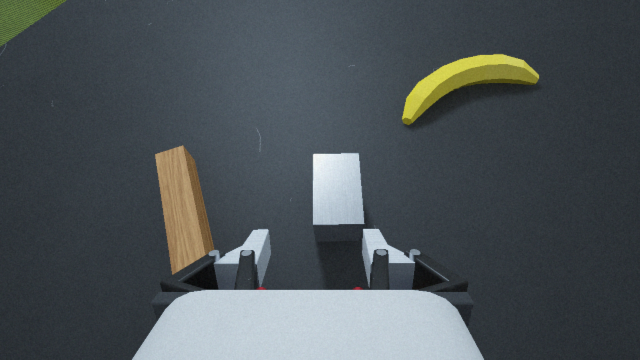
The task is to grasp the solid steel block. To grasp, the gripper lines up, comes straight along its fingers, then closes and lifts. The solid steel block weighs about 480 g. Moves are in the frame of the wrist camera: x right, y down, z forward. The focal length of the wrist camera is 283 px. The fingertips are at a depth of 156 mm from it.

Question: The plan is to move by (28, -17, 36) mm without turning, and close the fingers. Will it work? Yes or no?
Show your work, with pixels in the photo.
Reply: Open fingertips: (320, 205) and (396, 205)
Their height above the table: 27 mm
Way in: a finger hits the solid steel block at (312, 224).
Answer: No

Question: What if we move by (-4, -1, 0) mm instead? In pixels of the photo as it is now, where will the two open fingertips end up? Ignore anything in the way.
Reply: (263, 240) and (355, 240)

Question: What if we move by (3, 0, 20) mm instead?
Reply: (279, 235) and (362, 234)

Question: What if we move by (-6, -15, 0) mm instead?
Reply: (259, 214) and (352, 213)

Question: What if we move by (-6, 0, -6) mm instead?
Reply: (257, 244) and (353, 244)
